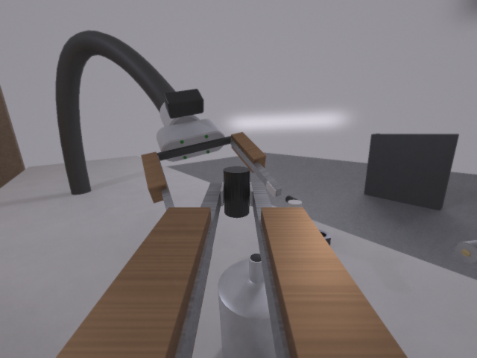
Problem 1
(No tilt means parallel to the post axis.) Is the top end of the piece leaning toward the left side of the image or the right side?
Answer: Right side

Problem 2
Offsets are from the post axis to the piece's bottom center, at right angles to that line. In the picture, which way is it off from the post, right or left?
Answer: left

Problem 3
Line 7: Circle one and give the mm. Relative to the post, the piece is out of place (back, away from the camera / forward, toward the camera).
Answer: Back, away from the camera, 5.5 mm
